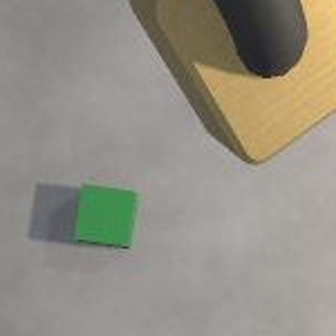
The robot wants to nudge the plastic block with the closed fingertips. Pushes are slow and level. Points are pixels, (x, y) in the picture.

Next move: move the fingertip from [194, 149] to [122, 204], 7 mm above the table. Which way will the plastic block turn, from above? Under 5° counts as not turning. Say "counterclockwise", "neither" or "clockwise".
neither

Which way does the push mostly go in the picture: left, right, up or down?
left
